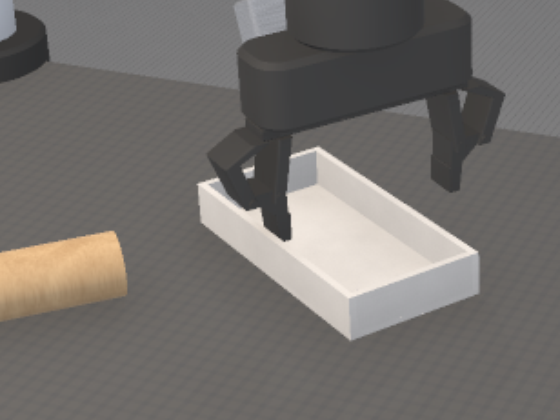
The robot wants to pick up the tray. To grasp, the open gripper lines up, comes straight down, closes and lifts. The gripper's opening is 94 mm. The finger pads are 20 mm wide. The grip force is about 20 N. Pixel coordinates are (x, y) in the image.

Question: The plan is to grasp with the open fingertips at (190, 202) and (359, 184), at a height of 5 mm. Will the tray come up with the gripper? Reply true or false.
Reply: false
